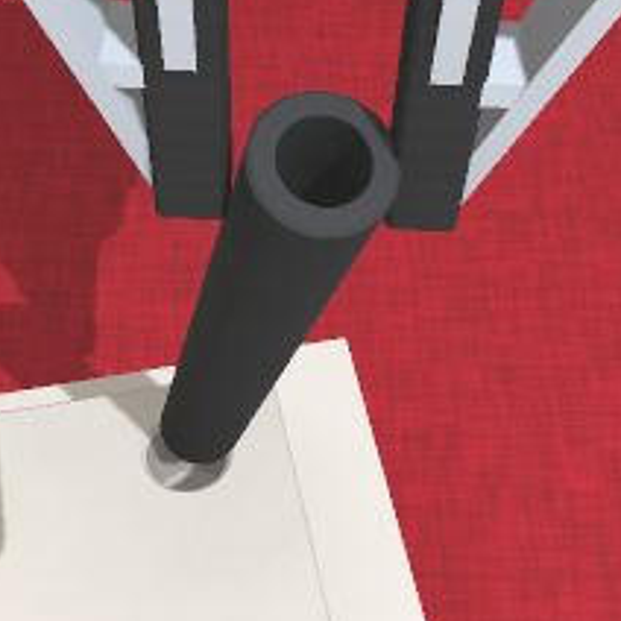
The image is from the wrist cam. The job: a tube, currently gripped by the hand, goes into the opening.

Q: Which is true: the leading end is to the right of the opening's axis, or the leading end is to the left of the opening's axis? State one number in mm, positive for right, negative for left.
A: 2.6
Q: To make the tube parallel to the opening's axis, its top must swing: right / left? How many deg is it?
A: Left, 6 degrees
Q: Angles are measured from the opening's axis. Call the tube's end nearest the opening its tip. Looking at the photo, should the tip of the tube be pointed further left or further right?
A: It should be pointed further right.
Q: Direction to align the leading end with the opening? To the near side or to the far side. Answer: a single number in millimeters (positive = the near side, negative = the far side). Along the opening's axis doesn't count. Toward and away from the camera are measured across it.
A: 2.1
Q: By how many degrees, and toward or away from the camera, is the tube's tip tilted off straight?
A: 19 degrees, away from the camera.
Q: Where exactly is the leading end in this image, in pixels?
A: (200, 424)
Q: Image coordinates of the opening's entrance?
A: (187, 451)
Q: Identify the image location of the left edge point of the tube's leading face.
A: (160, 428)
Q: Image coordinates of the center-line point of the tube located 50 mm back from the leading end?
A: (238, 343)
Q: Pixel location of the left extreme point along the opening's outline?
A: (146, 455)
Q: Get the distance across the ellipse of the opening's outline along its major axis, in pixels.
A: 82 px
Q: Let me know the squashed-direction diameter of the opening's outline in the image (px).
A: 71 px
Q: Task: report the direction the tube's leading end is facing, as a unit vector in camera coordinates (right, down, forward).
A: [-0.19, 0.26, 0.95]
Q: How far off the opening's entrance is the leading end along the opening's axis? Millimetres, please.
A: 4.7 mm
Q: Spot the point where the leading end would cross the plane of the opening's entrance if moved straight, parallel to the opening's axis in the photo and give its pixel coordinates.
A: (201, 438)
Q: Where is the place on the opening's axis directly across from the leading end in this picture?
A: (185, 437)
